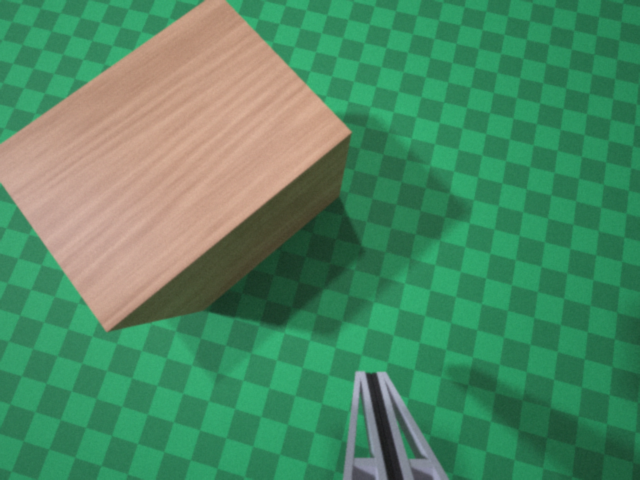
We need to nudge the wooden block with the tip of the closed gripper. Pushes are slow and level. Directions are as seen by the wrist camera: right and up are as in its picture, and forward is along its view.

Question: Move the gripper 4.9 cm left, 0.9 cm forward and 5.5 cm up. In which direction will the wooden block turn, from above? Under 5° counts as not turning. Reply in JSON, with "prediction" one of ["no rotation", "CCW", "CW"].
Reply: {"prediction": "no rotation"}

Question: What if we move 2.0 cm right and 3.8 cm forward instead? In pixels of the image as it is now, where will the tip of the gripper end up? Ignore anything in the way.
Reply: (398, 335)

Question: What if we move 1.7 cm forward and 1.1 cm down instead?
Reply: (361, 384)

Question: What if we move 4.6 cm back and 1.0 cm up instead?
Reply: (427, 469)
